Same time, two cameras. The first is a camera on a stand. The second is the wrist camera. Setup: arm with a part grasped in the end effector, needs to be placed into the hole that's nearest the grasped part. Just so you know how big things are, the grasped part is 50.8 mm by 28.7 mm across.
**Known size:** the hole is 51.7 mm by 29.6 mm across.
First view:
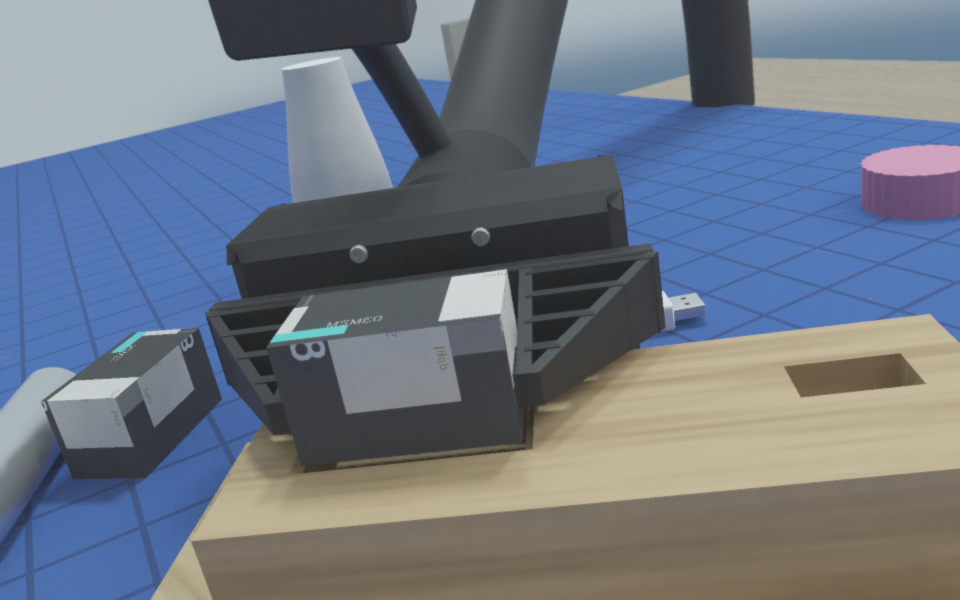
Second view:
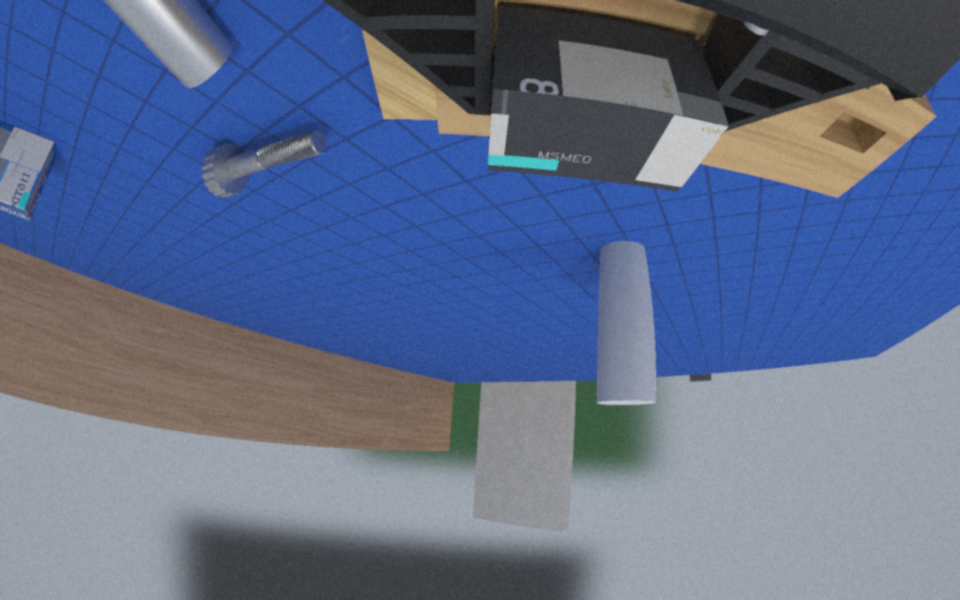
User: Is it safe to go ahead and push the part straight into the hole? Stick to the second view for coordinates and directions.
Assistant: Yes. It's lined up and straight, so slide it straight in.
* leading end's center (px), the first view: (418, 421)
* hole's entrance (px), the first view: (418, 422)
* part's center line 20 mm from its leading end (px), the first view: (401, 346)
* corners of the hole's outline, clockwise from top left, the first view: (330, 403), (527, 380), (523, 445), (298, 469)
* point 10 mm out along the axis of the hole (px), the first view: (410, 386)
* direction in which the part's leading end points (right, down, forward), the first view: [0.17, 0.91, 0.37]
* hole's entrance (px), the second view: (591, 60)
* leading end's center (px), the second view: (591, 59)
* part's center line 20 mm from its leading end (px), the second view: (598, 113)
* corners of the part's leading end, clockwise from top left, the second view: (498, 6), (697, 39), (661, 108), (493, 86)
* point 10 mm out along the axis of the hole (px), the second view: (594, 85)
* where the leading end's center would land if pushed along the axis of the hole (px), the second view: (591, 59)
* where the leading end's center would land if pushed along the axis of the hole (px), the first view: (419, 422)
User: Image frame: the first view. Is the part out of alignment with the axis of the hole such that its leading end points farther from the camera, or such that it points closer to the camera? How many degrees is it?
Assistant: 0.0 degrees
